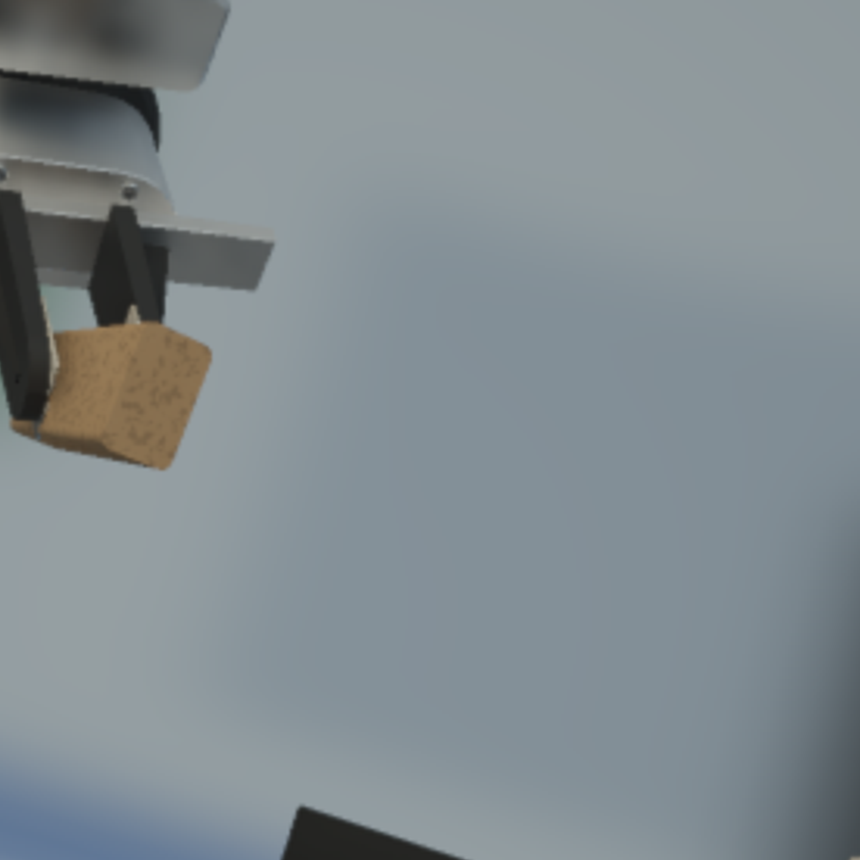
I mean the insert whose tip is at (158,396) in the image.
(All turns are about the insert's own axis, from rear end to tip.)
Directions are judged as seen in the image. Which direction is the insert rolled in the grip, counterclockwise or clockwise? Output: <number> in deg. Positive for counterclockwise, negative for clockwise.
-18
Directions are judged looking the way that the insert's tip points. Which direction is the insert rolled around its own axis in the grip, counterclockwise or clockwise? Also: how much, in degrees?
18° counterclockwise
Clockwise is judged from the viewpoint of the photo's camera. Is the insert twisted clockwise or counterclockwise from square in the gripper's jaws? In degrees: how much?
18° clockwise
